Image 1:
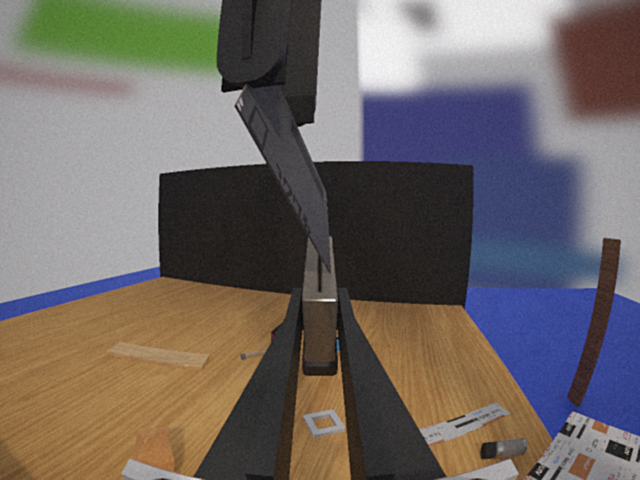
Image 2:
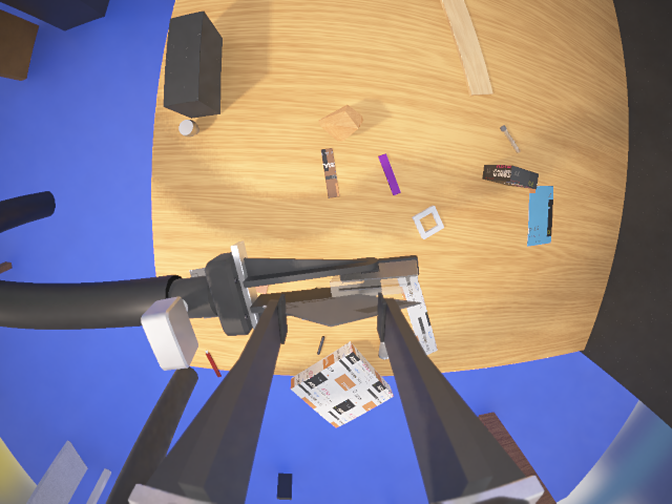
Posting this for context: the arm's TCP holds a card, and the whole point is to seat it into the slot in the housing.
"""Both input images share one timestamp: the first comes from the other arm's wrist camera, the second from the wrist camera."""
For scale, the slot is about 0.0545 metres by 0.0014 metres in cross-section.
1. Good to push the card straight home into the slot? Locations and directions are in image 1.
No. Swing the card's rear end 18° to the right and 30° away from the viewer, pivoting on its leading end. Turn it 3° anticlockwise, as seen from its rear end. Move the card 3.9 mm to the left and 11.3 mm toward the viewer. Then slide it straight in.
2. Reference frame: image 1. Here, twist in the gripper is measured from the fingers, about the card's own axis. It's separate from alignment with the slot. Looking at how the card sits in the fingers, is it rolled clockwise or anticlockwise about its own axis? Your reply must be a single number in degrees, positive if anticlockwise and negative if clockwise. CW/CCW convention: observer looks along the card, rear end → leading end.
-4
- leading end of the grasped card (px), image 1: [327, 228]
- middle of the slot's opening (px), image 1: [319, 261]
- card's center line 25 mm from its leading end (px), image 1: [311, 195]
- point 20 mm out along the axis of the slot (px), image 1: [319, 223]
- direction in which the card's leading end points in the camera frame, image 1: [0.31, 0.58, 0.75]
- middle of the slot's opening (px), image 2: [373, 287]
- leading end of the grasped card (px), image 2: [387, 298]
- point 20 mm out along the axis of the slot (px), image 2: [370, 298]
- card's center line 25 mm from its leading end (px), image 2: [366, 302]
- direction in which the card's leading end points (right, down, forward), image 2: [0.68, 0.02, 0.73]
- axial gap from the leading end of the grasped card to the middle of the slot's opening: 13.1 mm
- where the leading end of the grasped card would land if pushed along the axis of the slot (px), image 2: [389, 291]
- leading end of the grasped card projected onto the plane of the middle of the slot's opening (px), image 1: [327, 251]
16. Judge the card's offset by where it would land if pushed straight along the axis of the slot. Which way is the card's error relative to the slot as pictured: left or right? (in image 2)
Right
